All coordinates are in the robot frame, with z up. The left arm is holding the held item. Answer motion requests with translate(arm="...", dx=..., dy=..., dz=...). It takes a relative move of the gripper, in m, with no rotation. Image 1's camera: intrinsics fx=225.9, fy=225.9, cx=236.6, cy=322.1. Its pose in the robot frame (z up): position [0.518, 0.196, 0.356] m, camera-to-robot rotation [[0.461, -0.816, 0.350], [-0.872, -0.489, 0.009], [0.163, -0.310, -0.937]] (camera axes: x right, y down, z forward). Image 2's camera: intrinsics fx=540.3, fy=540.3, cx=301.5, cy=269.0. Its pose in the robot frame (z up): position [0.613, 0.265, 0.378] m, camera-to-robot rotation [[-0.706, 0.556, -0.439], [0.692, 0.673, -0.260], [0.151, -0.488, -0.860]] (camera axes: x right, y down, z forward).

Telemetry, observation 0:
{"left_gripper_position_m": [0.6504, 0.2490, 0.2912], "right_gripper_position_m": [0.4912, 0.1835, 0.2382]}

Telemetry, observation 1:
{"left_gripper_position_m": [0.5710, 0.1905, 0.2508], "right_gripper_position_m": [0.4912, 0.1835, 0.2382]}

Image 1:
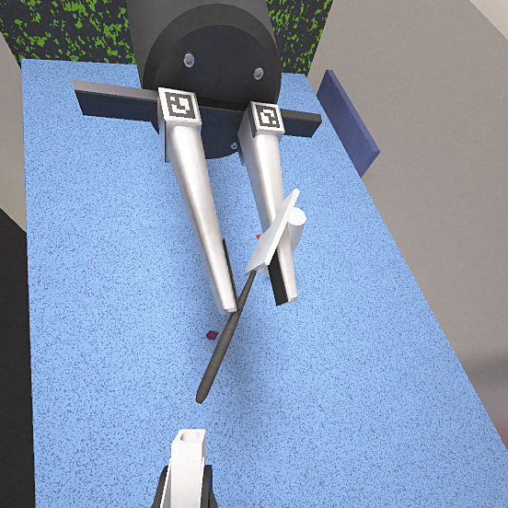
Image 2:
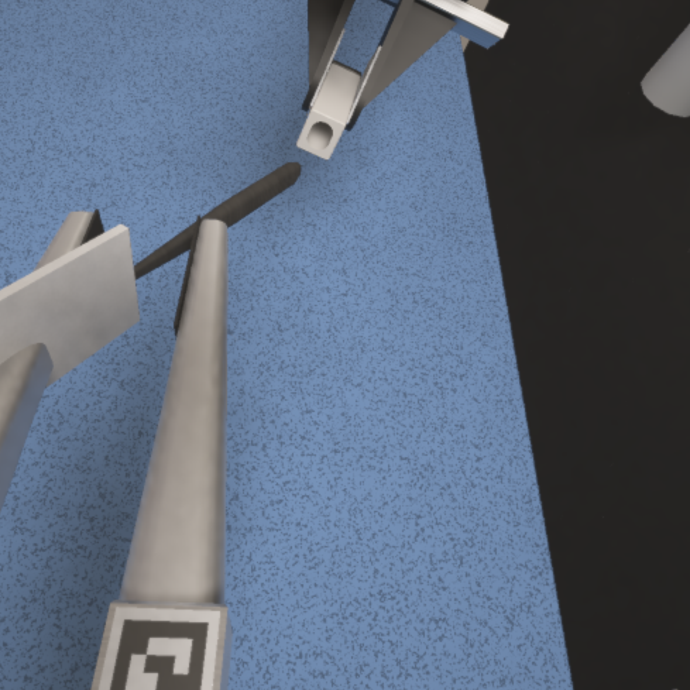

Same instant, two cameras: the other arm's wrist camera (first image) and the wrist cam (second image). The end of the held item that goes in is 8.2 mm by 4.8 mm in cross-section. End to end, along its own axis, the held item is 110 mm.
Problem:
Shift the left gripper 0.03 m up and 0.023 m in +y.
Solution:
translate(arm="left", dx=0.0000, dy=0.0230, dz=0.0300)

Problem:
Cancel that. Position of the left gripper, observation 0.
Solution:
[0.6504, 0.2490, 0.2912]

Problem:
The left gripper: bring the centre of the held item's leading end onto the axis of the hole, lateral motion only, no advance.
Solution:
translate(arm="left", dx=-0.0031, dy=0.0024, dz=0.0062)
